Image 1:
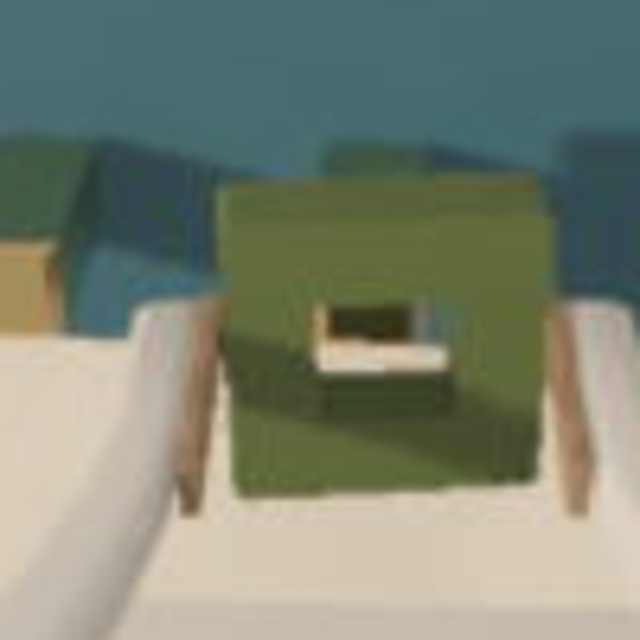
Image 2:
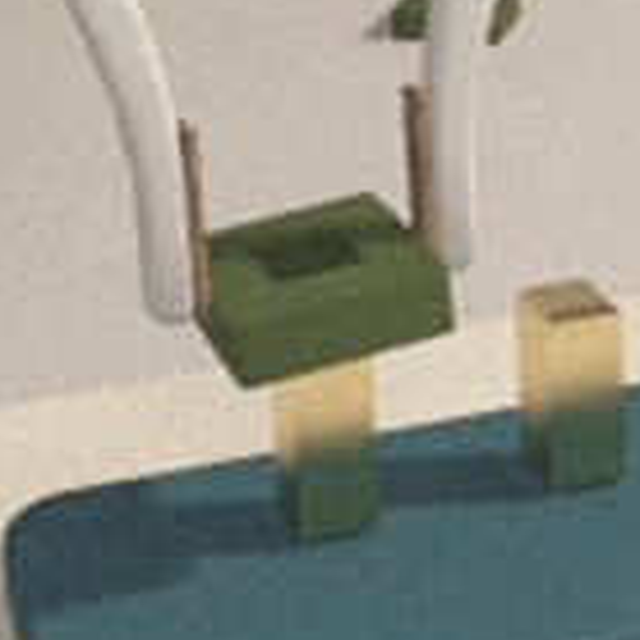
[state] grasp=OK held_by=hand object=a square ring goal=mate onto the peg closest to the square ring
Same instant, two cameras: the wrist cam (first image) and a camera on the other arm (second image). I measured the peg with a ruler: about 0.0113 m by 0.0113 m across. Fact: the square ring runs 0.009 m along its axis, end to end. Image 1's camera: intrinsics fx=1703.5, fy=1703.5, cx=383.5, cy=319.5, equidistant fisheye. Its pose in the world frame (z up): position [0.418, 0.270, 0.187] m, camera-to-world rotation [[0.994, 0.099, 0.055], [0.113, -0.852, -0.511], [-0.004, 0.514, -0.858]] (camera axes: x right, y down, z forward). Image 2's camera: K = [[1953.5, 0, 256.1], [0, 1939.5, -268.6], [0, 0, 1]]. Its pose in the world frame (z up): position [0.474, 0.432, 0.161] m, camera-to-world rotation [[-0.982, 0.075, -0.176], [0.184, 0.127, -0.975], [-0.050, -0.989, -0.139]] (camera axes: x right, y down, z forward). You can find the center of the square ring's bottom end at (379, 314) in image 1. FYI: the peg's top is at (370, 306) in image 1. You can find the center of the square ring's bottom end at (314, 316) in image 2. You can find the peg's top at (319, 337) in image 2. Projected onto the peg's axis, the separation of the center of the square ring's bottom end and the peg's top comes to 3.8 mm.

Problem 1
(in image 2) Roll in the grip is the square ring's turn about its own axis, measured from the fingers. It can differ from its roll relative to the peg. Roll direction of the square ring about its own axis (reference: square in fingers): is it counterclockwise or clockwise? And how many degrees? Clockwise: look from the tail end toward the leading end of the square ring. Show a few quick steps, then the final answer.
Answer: Across its leading end, its midline runs from (208, 345) to (417, 288)
Square in the fingers, that would run from (208, 345) to (417, 288)
So it's rolled about 0°
Answer: 0 deg
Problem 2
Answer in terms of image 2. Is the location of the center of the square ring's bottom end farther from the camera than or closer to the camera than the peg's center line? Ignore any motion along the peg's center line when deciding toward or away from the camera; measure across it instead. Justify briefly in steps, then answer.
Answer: Image 2: leading end at (314, 316), peg at (319, 337)
Image 1: leading end at (379, 314), peg at (370, 306)
Let g be the gap along the axis, d the offset away from image 2's camera, and s the offset to the right in image 2
s ≈ -0.5 mm
In image 2 it looks 2.8 mm out along the axis: 0.9 g + 0.43 d = 2.8
In image 1 it looks 0.7 mm out along the axis: 0.51 g + 0.83 d - 0.24 s = 0.7
Solving: g = 3.9 mm, d = -1.7 mm
Answer: closer
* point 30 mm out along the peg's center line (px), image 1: (366, 487)
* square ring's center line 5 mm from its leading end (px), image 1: (383, 341)
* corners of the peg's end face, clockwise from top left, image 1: (326, 266), (415, 269), (412, 345), (325, 342)
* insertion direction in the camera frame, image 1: [0.00, -0.51, 0.86]
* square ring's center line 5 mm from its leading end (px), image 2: (309, 282)
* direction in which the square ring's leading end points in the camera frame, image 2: [0.14, 0.98, 0.16]
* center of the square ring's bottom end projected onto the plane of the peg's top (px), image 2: (316, 342)
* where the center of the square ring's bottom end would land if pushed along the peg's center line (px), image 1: (379, 294)
